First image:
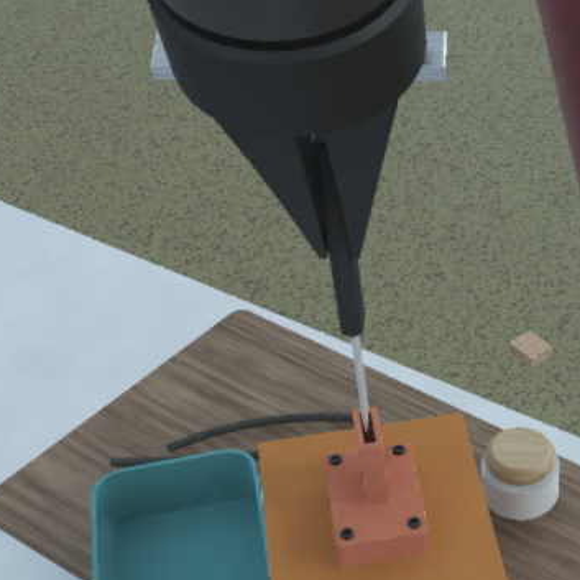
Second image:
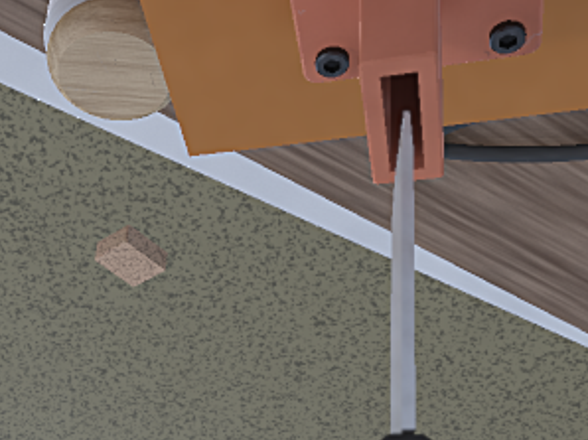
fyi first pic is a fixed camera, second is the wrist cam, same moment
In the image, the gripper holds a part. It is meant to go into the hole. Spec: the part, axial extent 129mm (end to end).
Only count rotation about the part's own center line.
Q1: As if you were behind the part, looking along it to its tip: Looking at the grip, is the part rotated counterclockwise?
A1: Yes
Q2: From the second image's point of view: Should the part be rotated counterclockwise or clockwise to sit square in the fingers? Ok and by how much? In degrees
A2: 3° clockwise
